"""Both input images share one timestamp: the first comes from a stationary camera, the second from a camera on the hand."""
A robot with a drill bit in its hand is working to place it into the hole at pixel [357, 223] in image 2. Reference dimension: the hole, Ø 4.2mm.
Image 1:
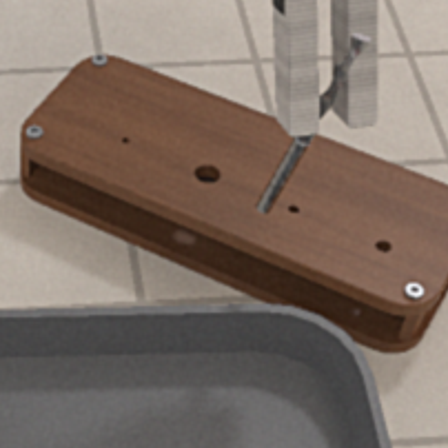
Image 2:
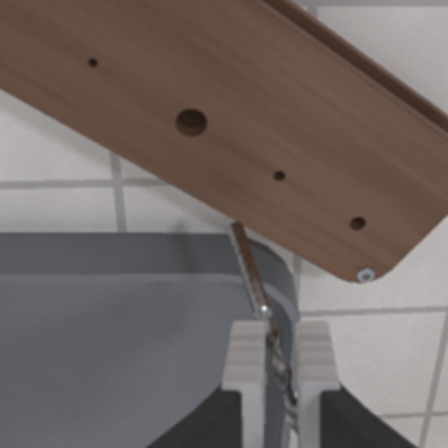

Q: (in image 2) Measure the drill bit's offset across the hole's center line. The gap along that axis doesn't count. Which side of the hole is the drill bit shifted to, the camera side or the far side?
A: The camera side, 13 mm.

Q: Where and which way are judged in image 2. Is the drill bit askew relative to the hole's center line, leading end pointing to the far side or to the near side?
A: Near side

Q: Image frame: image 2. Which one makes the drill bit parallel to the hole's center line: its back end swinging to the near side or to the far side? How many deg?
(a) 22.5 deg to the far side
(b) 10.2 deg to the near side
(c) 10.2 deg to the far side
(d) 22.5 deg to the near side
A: b

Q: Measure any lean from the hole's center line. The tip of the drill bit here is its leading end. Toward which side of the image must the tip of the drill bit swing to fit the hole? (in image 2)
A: Right

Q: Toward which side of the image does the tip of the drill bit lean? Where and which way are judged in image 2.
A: Left
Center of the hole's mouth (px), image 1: [383, 246]
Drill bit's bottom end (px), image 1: [263, 208]
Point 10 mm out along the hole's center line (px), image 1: [392, 218]
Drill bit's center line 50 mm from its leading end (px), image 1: [343, 69]
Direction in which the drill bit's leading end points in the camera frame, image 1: [-0.18, 0.49, 0.85]
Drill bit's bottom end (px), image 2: [235, 226]
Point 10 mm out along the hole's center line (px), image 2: [364, 248]
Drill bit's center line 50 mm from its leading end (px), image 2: [293, 406]
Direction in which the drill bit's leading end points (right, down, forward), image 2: [-0.26, -0.70, 0.66]
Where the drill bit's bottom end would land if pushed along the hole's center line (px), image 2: [233, 204]
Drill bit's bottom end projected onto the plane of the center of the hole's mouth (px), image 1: [257, 233]

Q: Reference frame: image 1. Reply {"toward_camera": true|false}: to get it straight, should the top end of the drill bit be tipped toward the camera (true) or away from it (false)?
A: {"toward_camera": false}

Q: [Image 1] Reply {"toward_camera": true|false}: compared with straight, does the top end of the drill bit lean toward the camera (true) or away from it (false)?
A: {"toward_camera": true}

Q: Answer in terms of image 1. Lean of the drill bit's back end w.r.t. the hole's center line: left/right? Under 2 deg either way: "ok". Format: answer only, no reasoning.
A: Right

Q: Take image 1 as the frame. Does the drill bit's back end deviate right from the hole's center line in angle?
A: Yes
